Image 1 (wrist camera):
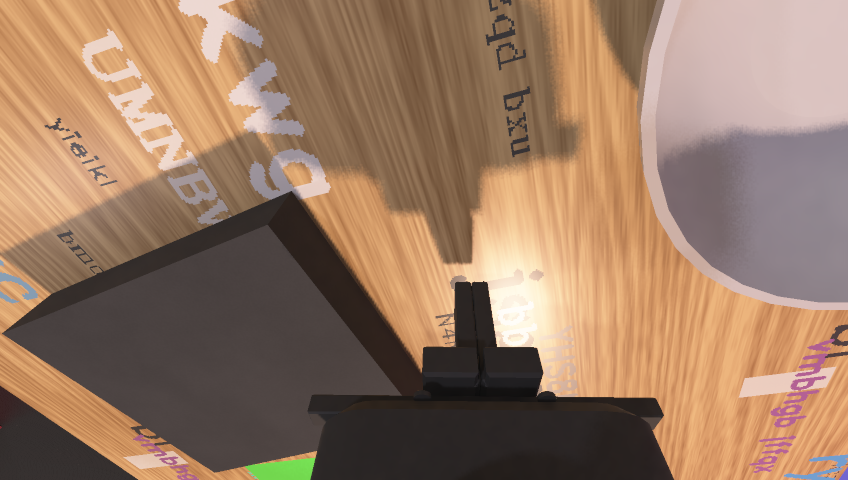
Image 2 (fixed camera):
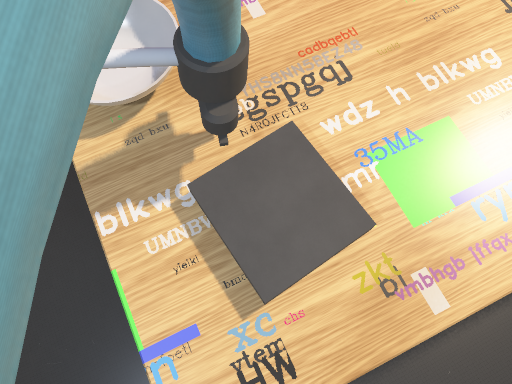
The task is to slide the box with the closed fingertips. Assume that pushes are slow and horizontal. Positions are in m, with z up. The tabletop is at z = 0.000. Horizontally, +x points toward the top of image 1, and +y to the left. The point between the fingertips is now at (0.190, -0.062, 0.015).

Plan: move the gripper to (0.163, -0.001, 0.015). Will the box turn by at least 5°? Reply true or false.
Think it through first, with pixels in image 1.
The push goes from (469, 297) to (329, 339).
In image 1, it goes mostly left.
The center of mass is at (244, 362). Projected to the push's height, it's at (242, 367).
The push's line passes through the center of mass.
Pushing left, through the center of mass, slides it with almost no turn.
Answer: false

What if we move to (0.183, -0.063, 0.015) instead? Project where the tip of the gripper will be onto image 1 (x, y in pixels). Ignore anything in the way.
(472, 309)
